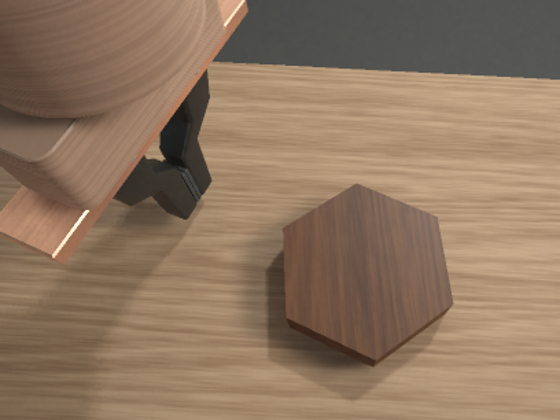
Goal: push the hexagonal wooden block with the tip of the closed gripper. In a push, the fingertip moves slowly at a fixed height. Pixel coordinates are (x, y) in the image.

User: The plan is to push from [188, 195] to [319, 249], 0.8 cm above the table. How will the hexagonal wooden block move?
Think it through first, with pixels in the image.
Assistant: In the image, it goes mostly right.
The center of mass is at [364, 271].
The push's line passes through the center of mass.
Pushing right, through the center of mass, slides it with almost no turn.
Answer: It slides along with almost no turn.
